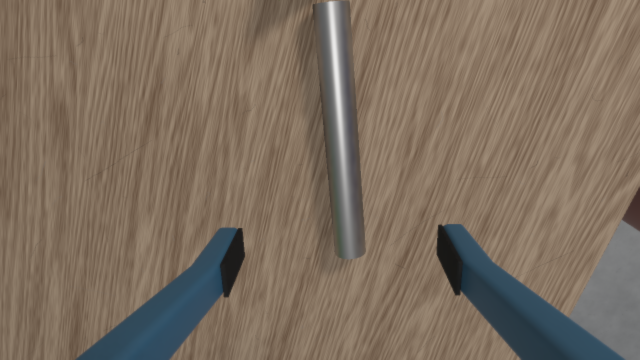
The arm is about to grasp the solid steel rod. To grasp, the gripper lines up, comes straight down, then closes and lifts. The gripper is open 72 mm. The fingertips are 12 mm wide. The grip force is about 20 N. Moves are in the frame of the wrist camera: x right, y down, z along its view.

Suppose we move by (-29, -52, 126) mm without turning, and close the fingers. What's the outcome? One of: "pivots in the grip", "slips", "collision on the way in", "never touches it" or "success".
collision on the way in

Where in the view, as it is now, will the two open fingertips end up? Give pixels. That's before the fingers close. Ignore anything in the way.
(233, 136) and (341, 134)

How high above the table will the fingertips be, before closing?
6 mm

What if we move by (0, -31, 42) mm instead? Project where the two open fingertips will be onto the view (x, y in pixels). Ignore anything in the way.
(259, 164) and (412, 161)

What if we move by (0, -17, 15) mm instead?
(250, 195) and (426, 192)
